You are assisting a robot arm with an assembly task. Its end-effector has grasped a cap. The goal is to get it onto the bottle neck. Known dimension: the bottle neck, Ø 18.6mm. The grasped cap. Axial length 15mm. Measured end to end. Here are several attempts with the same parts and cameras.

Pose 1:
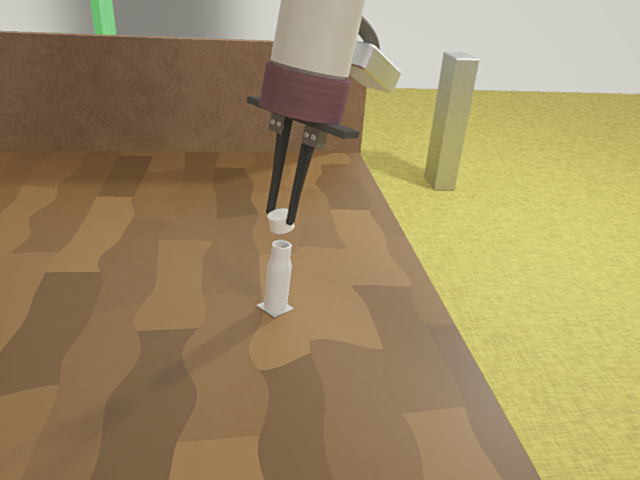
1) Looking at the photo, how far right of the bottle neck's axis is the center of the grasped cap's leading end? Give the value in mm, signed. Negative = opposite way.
-1.2

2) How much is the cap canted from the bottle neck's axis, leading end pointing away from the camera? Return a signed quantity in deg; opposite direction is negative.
6

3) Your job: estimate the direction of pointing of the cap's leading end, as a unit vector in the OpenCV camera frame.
[0.12, 0.85, 0.51]

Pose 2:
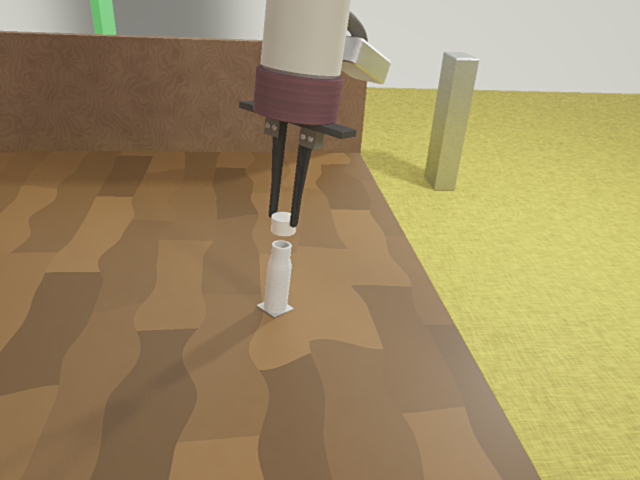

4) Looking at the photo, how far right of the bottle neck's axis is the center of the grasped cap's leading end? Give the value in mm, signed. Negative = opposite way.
-0.1

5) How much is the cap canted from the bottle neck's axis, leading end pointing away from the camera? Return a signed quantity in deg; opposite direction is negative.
1

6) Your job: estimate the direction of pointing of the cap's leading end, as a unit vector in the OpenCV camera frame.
[-0.09, 0.90, 0.43]

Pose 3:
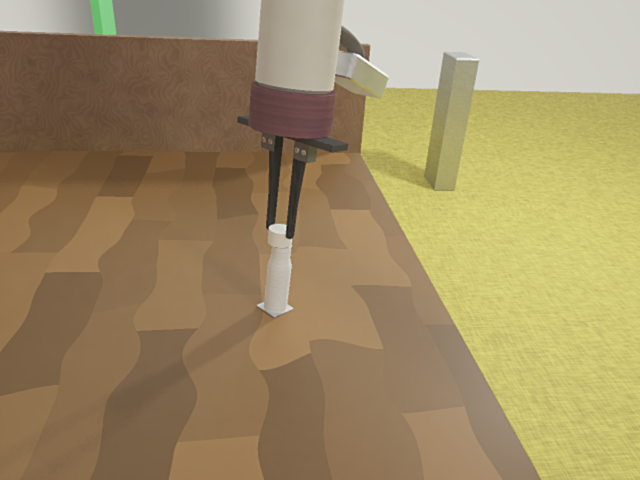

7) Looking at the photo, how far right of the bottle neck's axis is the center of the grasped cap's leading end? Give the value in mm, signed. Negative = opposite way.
-2.2

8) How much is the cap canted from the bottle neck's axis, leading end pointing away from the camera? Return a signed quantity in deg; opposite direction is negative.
0

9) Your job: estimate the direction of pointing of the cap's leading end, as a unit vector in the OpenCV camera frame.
[-0.12, 0.90, 0.41]

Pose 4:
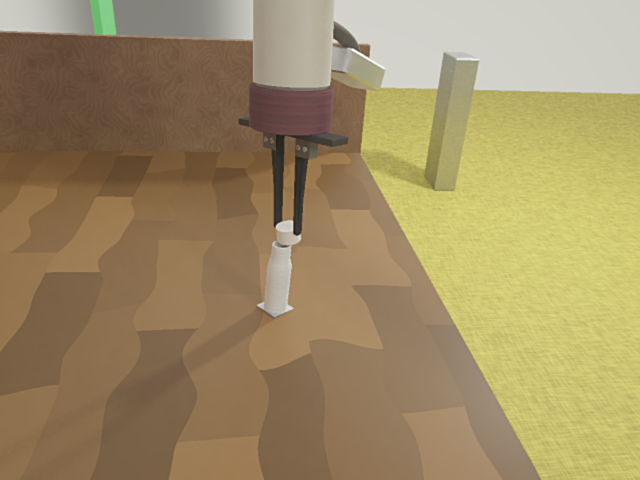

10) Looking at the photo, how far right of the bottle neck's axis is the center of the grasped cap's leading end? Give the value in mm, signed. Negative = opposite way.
6.5

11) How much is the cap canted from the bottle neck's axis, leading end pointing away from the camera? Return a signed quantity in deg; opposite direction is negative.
6

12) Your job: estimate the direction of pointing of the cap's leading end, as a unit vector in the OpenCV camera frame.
[0.05, 0.86, 0.50]

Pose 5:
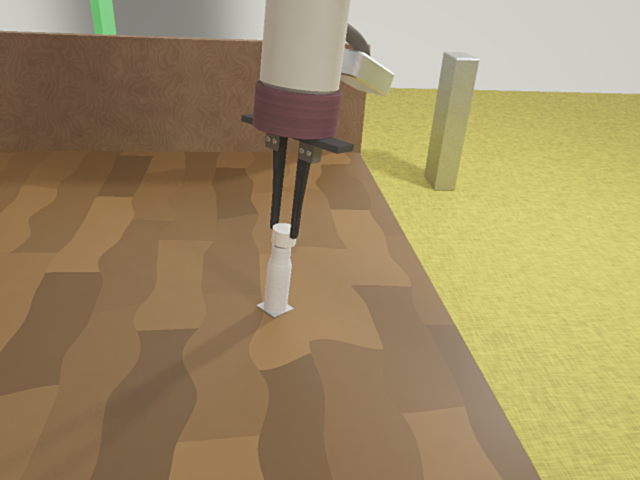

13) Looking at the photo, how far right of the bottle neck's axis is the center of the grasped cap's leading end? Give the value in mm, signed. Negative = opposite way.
1.2

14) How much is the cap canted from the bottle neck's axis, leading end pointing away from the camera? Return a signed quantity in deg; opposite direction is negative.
2

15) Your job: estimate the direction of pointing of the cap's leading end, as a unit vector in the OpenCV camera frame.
[-0.16, 0.89, 0.44]
